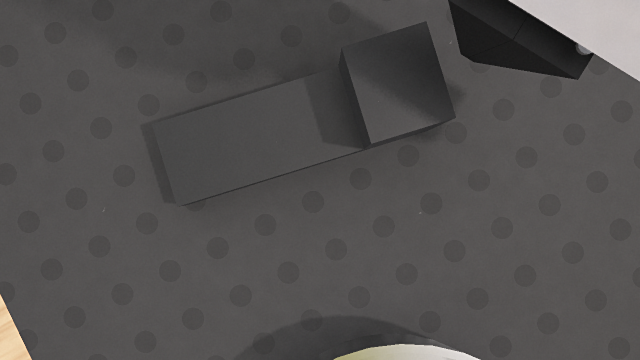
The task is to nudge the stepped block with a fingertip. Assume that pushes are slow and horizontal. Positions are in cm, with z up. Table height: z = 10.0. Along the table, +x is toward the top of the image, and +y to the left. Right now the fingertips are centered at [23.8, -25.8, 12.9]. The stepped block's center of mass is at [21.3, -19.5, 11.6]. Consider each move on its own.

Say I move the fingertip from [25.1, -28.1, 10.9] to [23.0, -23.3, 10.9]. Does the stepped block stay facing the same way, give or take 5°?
Yes

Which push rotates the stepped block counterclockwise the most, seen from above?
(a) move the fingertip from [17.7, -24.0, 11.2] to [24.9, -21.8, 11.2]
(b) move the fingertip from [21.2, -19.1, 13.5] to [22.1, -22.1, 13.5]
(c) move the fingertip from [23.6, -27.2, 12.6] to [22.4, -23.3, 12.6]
(a)

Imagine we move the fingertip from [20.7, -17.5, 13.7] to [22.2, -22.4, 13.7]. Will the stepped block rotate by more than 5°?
No.
